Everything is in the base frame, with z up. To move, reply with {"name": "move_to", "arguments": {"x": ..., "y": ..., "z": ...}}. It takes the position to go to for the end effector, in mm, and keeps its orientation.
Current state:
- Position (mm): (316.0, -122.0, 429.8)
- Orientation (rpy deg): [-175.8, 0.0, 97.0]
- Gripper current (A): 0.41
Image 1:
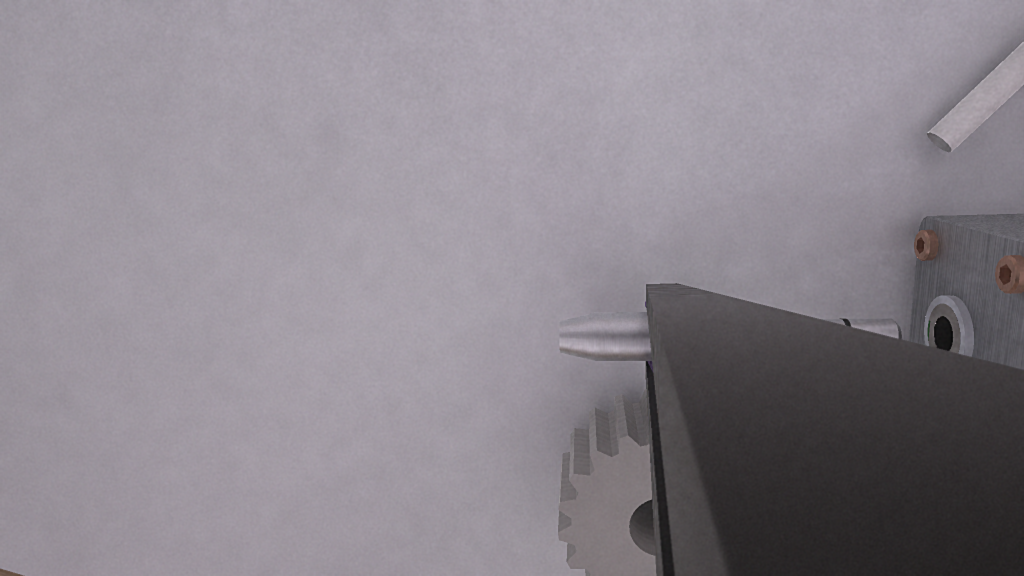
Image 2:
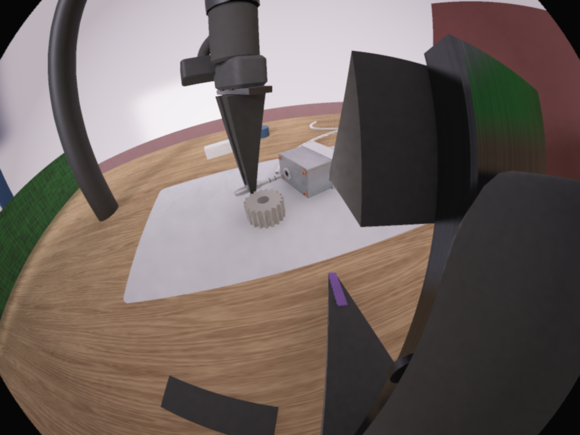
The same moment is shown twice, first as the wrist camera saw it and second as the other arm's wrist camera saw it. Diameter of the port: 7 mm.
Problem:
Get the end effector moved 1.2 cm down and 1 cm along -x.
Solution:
{"name": "move_to", "arguments": {"x": 306.0, "y": -122.0, "z": 417.8}}
